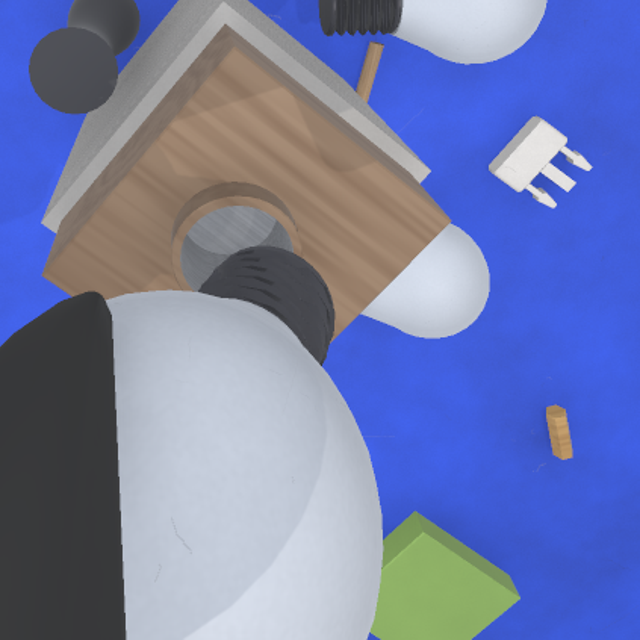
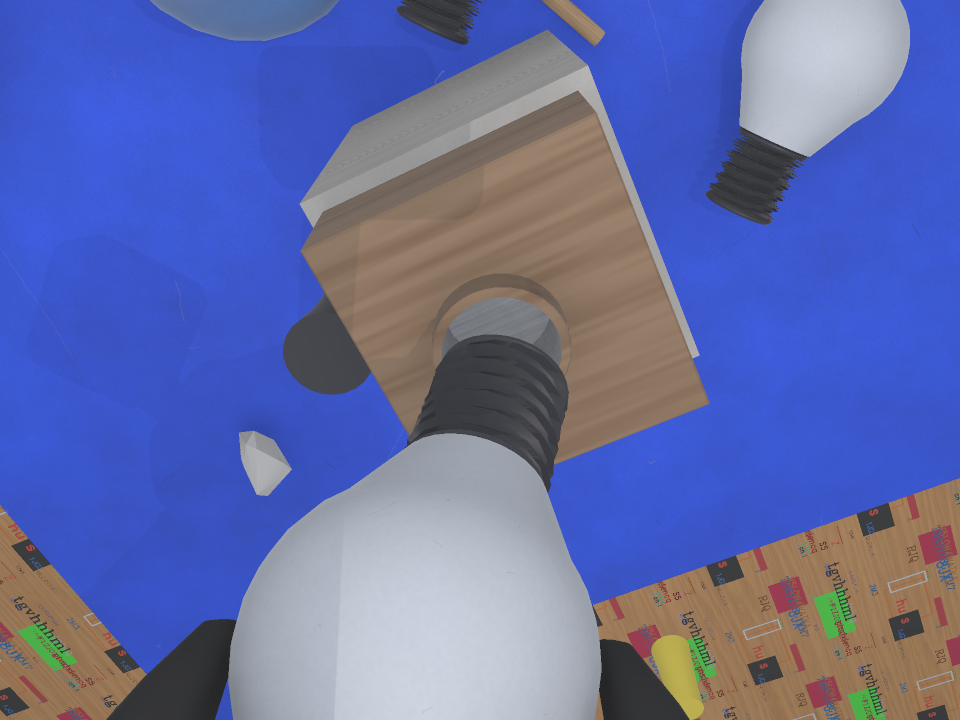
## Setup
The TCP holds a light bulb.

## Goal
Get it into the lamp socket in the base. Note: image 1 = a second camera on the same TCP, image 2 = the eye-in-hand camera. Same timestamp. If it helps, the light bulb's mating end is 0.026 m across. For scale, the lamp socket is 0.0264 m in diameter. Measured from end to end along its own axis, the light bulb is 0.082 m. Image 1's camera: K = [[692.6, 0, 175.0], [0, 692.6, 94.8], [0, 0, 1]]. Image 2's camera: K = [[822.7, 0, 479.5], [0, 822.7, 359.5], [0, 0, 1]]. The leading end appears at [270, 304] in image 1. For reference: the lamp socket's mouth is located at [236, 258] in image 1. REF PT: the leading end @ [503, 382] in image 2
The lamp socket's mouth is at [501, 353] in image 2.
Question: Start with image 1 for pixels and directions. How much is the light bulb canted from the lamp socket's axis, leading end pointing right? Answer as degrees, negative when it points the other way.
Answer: +19
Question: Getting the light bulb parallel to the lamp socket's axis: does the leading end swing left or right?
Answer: Left
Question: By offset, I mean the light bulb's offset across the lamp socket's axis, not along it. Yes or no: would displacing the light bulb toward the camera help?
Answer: No
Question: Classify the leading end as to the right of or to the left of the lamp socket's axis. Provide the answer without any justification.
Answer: Right
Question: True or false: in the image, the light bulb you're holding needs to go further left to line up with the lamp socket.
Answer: True
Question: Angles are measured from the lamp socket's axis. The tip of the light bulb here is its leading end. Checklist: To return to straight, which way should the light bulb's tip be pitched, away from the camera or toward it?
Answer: The tip should be pitched 10° toward the camera.
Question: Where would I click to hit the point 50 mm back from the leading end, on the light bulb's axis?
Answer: [184, 469]
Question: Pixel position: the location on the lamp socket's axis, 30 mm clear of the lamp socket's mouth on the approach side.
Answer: [250, 335]
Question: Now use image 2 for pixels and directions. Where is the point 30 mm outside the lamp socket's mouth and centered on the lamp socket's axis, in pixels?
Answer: [507, 423]
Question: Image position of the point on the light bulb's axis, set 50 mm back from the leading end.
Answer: [431, 613]
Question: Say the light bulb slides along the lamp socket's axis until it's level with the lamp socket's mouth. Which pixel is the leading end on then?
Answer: [499, 331]
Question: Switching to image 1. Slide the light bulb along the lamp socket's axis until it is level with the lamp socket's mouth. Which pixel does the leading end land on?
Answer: [257, 246]
